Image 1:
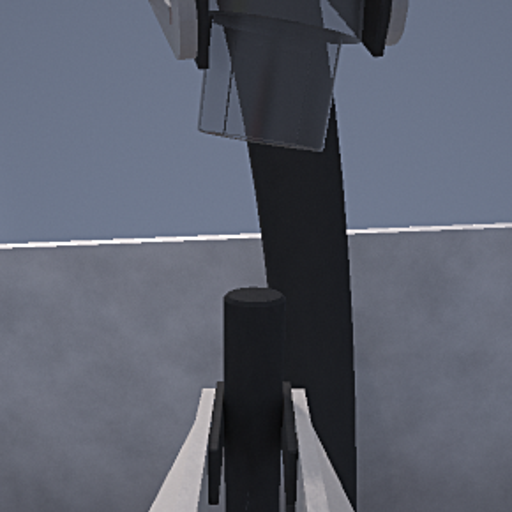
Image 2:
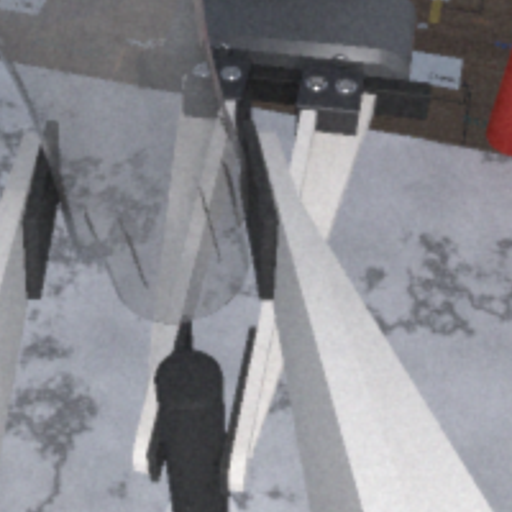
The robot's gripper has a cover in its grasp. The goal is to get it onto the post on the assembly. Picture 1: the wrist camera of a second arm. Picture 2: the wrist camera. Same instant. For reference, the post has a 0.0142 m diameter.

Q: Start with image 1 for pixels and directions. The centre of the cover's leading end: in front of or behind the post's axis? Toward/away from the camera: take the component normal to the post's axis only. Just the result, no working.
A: in front
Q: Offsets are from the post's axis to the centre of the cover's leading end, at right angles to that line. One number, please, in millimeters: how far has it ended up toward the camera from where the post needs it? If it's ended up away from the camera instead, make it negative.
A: +3.8 mm
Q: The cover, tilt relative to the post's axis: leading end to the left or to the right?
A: left
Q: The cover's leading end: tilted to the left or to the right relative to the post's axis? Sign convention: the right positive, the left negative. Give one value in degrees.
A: -8
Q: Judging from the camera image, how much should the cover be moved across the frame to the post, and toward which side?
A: 0.8 mm toward the left
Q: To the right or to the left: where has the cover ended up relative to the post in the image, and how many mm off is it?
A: To the right, 0.8 mm
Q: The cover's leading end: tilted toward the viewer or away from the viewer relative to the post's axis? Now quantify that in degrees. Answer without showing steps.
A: toward, 2°
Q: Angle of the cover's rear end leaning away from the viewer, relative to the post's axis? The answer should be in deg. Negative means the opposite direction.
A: 2
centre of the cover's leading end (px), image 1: (260, 140)
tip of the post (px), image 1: (254, 294)
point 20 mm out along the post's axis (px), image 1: (255, 202)
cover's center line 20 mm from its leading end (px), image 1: (275, 28)
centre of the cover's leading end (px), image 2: (180, 265)
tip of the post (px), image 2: (188, 376)
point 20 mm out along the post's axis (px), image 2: (183, 321)
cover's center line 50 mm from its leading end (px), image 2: (114, 66)
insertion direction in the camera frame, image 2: [0.09, 0.66, 0.74]
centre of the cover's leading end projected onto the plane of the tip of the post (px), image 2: (188, 359)
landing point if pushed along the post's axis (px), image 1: (258, 299)
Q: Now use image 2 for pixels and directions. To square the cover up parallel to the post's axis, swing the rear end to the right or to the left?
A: right
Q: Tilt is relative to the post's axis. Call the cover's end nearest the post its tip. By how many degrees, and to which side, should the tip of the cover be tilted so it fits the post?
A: 8° to the left
